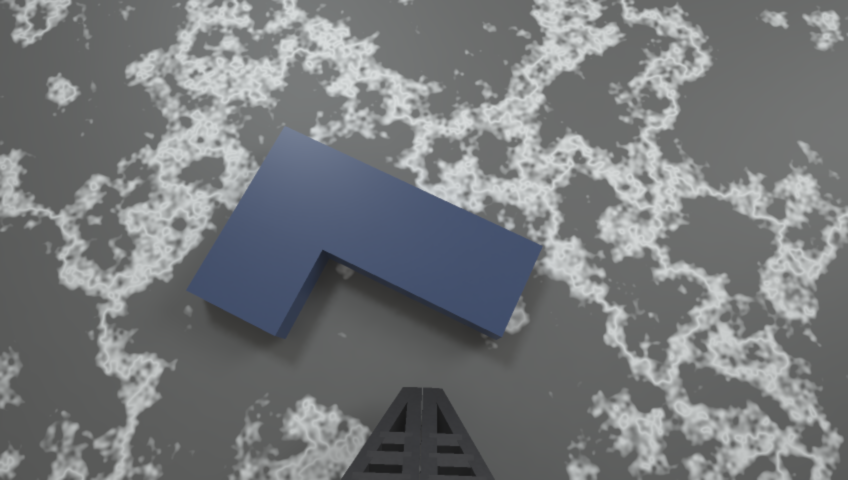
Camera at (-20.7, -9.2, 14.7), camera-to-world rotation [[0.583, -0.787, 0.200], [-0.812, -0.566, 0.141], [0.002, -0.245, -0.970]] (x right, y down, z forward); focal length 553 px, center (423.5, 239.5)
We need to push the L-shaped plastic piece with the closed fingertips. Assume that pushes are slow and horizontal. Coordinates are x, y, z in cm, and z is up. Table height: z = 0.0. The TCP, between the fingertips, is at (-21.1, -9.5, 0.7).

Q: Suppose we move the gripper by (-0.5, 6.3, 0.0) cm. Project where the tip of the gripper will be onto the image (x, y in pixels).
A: (212, 273)

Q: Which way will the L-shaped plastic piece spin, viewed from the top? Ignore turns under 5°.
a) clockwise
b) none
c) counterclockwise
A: a
